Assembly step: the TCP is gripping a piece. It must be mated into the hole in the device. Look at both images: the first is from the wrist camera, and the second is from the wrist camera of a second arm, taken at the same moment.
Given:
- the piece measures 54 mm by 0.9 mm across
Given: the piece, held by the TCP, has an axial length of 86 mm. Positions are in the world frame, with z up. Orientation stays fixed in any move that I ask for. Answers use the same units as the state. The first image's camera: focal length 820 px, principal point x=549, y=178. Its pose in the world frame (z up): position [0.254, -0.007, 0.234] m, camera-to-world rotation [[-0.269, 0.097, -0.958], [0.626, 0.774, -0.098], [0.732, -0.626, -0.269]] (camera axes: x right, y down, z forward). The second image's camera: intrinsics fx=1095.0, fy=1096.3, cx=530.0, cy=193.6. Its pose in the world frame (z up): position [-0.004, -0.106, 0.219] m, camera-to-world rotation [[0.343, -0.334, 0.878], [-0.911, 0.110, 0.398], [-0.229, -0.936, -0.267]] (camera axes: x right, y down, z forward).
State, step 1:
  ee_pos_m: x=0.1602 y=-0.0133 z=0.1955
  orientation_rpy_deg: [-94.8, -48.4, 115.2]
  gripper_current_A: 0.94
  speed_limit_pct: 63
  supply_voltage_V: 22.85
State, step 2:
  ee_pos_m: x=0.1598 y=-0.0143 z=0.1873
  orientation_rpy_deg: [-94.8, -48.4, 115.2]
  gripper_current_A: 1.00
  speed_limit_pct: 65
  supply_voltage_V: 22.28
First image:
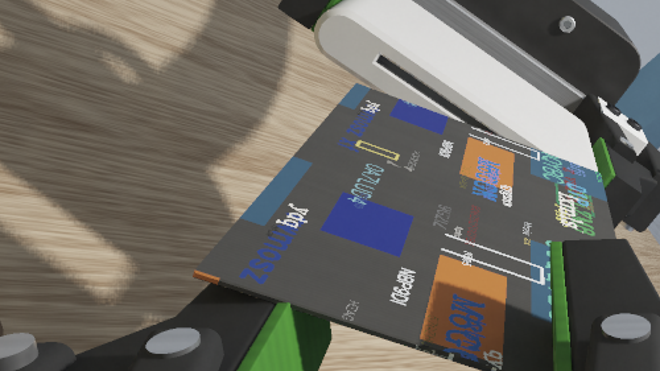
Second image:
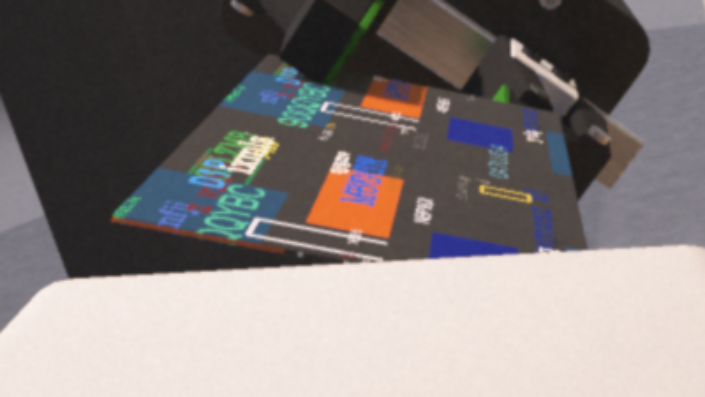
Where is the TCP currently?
x=0.1598 y=-0.0143 z=0.1873

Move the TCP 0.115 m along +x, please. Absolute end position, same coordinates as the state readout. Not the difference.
x=0.2748 y=-0.0143 z=0.1873
